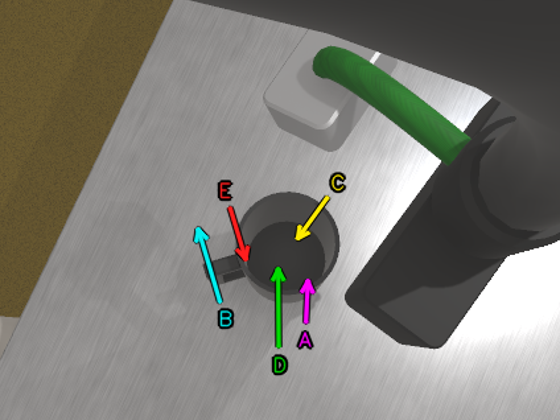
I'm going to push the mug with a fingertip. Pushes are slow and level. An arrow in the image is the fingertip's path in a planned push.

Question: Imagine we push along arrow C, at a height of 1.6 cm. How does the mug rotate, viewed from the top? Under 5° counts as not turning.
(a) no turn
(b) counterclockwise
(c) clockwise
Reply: a
